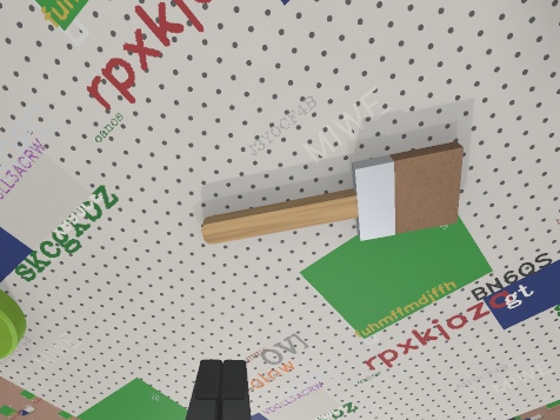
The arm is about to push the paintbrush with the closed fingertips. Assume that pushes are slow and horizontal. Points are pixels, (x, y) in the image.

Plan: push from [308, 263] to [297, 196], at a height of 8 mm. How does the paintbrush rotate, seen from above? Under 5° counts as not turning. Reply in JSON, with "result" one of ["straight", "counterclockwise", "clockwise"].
{"result": "clockwise"}
